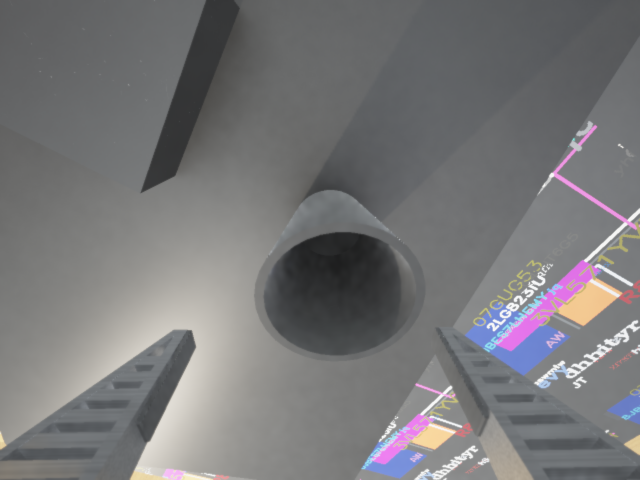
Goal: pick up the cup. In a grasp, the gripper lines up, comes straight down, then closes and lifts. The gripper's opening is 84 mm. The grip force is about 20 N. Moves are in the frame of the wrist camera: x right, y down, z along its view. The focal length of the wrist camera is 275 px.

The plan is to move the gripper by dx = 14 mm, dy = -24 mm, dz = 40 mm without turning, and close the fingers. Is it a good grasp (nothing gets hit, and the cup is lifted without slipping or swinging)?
Yes.

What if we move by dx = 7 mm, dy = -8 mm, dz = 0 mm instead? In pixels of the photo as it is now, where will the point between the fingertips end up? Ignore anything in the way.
[334, 315]

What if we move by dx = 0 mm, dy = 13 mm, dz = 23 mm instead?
[315, 349]

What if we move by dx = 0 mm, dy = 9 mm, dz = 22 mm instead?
[315, 340]

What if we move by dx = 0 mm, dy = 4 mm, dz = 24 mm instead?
[315, 327]
